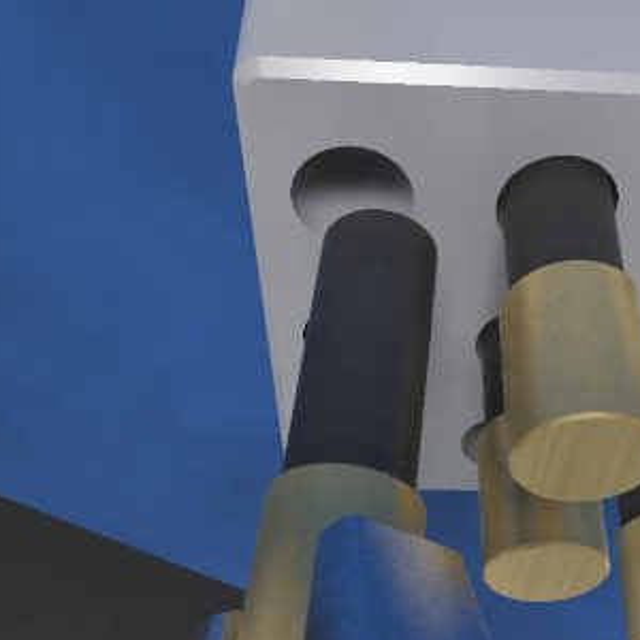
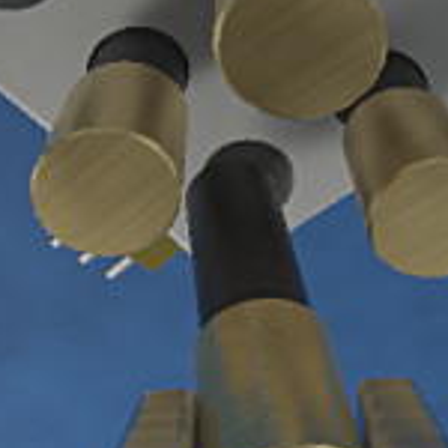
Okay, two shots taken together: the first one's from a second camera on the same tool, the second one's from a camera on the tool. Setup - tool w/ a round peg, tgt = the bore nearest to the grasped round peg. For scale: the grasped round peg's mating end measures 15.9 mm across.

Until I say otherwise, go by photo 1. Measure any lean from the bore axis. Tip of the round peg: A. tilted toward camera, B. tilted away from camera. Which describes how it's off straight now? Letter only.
A
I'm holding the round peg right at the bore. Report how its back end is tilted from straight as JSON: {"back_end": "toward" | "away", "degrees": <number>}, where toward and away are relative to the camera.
{"back_end": "away", "degrees": 2.8}
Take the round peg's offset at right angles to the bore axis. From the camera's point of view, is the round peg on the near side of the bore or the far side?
The near side.
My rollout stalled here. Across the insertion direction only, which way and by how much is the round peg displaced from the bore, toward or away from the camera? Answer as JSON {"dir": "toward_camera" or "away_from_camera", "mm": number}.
{"dir": "toward_camera", "mm": 0.9}
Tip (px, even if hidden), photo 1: (381, 243)
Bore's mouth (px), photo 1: (352, 199)
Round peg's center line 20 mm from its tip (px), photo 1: (365, 358)
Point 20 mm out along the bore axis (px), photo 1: (347, 301)
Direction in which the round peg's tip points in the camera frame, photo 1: [0.08, -0.87, 0.48]
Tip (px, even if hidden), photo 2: (230, 193)
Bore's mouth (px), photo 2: (247, 180)
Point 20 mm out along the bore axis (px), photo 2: (251, 236)
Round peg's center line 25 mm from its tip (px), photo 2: (247, 277)
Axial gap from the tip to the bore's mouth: 9.8 mm
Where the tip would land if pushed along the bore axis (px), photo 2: (229, 168)
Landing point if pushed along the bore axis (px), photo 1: (382, 195)
